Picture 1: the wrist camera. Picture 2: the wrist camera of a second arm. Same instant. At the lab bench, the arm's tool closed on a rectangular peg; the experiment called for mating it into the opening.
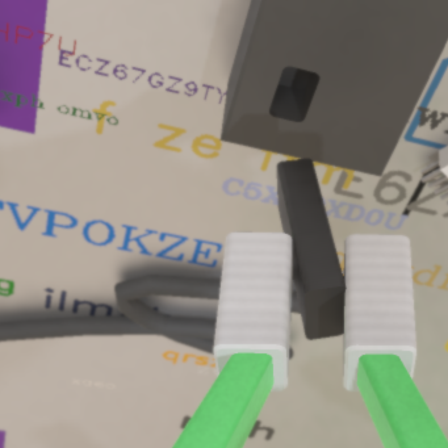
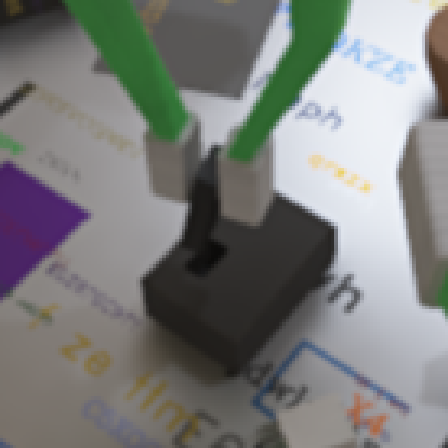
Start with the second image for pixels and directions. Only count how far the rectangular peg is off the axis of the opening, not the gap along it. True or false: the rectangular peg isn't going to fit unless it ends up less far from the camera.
False
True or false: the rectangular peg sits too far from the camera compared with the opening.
False
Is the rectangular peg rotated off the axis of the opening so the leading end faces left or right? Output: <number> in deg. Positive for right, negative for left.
-11
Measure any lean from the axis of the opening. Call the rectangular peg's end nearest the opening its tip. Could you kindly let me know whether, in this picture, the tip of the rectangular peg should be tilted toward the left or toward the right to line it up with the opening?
The tip should be tilted toward the right.
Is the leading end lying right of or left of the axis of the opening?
Left
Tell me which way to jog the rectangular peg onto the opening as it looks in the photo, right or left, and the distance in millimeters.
Right, 1.6 millimeters
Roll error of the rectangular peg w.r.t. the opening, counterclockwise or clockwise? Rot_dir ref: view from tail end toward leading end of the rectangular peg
Counterclockwise
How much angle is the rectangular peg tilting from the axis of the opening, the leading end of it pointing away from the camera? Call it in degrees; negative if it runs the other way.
2
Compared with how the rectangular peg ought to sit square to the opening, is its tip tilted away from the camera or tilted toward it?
Away from the camera
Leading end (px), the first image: (295, 185)
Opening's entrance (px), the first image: (294, 95)
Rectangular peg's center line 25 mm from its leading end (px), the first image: (320, 291)
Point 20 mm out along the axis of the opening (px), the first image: (289, 171)
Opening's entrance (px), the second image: (206, 258)
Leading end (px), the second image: (198, 233)
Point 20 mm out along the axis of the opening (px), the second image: (202, 214)
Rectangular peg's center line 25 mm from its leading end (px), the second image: (212, 176)
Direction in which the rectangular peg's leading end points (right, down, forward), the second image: [-0.16, 0.65, 0.74]
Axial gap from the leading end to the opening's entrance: 18.6 mm
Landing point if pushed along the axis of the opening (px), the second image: (202, 273)
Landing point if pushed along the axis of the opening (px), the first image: (298, 115)
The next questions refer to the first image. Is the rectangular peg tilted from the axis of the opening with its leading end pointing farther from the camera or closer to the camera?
Farther
